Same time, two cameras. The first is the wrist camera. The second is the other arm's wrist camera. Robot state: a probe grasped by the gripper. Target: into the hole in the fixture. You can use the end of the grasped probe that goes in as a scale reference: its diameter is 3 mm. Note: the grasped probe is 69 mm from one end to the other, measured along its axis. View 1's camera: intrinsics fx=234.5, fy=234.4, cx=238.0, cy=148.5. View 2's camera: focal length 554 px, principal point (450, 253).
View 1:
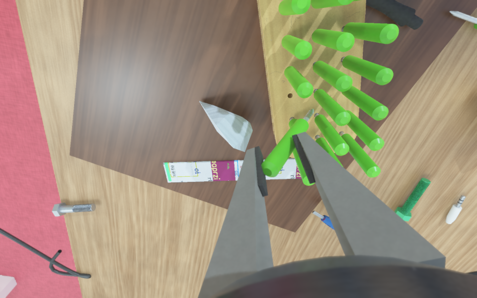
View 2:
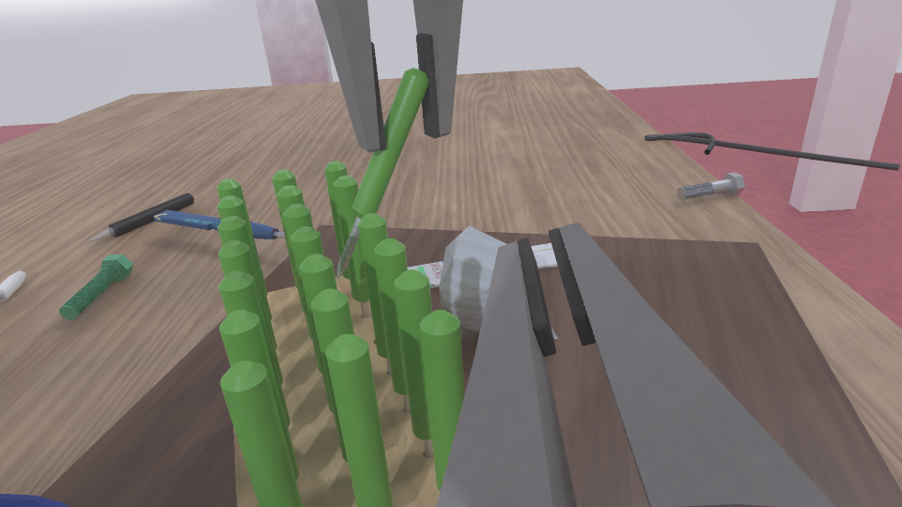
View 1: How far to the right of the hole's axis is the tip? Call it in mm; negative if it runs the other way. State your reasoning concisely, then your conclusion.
Tip at (313, 109), hole at (290, 95)
Gap along the axis ≈ 26.1 mm
Pushed straight in, it lands at (304, 96)
Its miss has a component of 14.0 px to the right
Scale that way ≈ 1.42 px/mm
Offset = 14.0 / 1.42 = 9.9 mm
Final answer: 9.9

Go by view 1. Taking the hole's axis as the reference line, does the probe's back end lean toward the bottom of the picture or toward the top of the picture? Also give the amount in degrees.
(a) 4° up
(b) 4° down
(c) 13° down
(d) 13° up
b

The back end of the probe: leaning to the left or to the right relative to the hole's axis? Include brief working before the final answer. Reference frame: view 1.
Tip at (313, 109)
50 mm back along its center line: (284, 149)
If it were straight, that would be at (343, 148)
The difference has a component of 54.2 px to the left
At about 2.29 px/mm, that's 54.2 / 2.29 = 23.7 mm
Its back end leans asin(23.7 / 50) = 28° that way, so its tip points to the right
Final answer: left
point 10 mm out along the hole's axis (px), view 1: (292, 100)
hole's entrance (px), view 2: (378, 341)
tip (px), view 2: (337, 278)
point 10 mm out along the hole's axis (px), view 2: (374, 316)
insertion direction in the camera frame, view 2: [0.06, 0.89, 0.46]
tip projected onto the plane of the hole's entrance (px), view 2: (349, 345)
